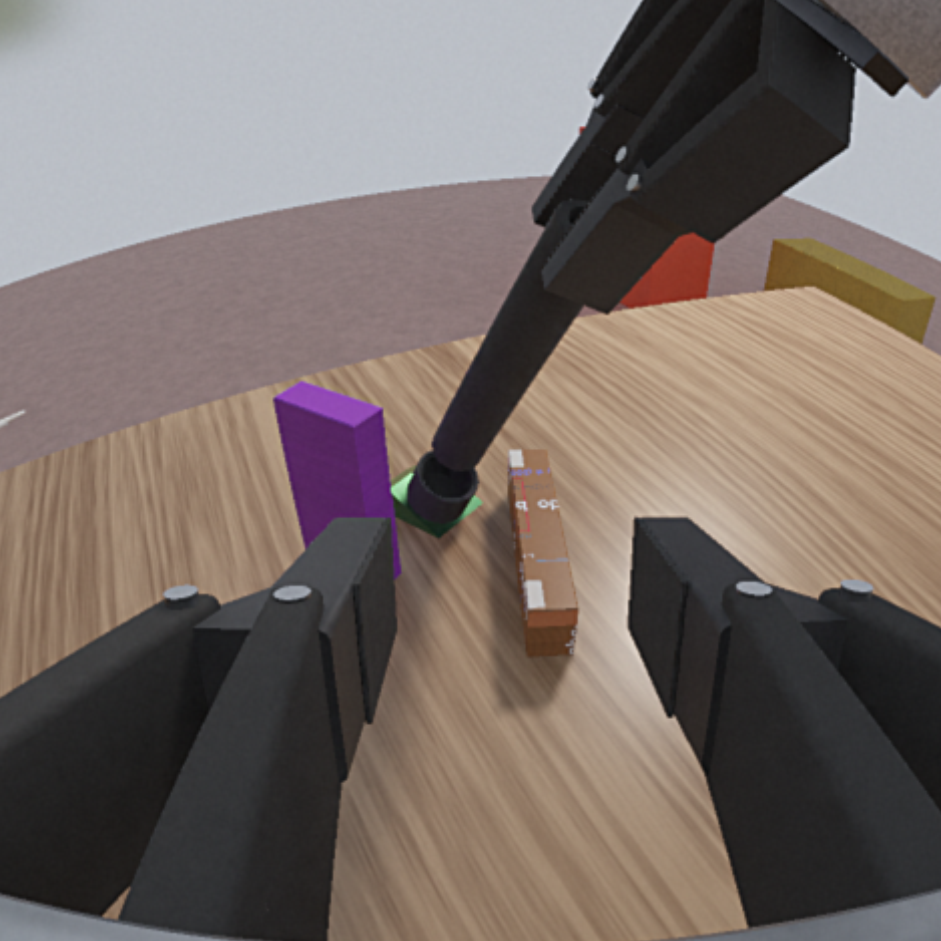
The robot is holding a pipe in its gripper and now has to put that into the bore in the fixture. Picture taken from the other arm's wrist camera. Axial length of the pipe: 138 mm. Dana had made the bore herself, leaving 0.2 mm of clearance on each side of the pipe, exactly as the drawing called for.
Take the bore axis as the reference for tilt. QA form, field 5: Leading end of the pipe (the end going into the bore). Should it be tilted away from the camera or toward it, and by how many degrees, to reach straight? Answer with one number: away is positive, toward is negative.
-8°
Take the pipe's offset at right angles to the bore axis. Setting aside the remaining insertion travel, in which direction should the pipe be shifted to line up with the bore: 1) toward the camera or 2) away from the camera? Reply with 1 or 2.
1
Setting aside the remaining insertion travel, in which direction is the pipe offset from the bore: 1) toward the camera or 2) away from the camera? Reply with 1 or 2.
2
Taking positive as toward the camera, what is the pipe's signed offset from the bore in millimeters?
-7 mm
